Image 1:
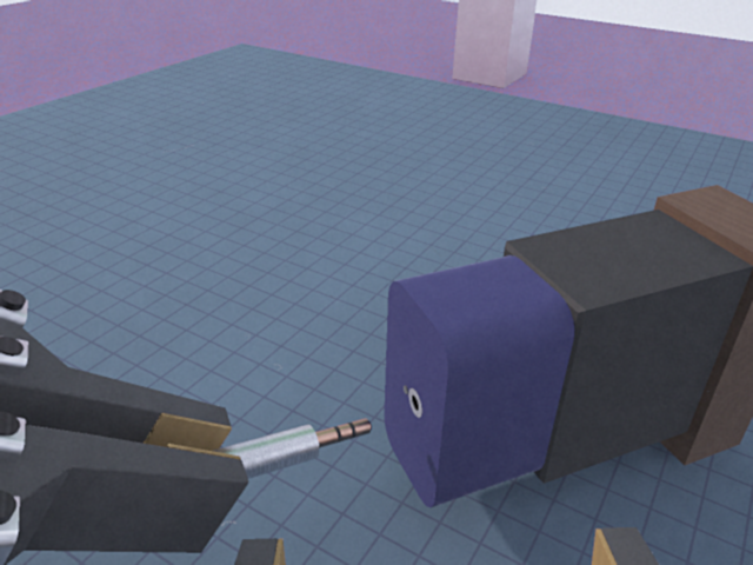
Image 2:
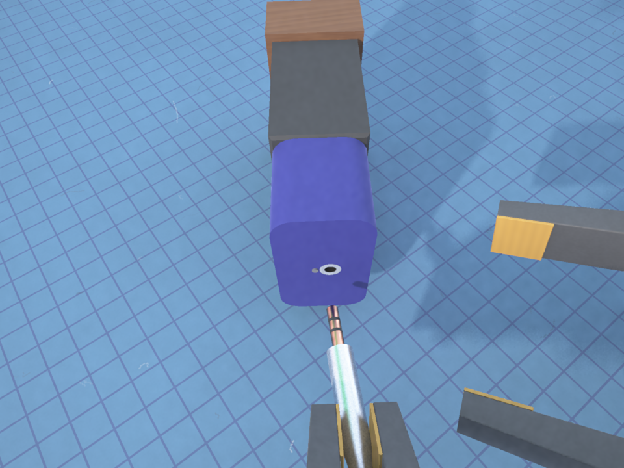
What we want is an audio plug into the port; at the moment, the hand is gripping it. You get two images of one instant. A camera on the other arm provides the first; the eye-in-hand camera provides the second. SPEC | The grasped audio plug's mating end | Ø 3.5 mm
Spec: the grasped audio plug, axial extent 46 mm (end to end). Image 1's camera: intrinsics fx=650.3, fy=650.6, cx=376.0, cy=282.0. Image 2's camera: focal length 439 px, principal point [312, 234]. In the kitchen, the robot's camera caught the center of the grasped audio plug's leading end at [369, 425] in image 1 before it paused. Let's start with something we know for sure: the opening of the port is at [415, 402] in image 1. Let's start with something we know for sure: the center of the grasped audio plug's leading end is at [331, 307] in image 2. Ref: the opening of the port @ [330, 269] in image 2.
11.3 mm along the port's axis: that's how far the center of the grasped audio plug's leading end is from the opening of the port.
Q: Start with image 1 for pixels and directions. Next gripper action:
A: Swing the audio plug's rear end 9.4 degrees away from the camera, pivoting on its tip. Shift the audio plug 2 mm up in the image and 2 mm towards the camera. Then guide it straight in.
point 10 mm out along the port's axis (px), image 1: [374, 414]
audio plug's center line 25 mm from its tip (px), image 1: [262, 455]
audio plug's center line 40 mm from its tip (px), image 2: [357, 450]
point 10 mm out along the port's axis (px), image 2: [332, 299]
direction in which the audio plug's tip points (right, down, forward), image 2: [-0.12, -0.75, 0.65]
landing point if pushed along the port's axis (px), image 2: [330, 273]
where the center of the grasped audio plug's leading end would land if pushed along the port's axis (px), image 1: [414, 411]
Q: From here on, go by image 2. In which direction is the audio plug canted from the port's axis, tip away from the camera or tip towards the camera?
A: away
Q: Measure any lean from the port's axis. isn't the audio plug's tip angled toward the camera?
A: no
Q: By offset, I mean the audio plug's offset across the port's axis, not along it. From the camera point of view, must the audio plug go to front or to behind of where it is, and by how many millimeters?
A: To front, 3 mm
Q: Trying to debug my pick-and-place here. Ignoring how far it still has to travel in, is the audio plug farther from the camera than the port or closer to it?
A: Farther
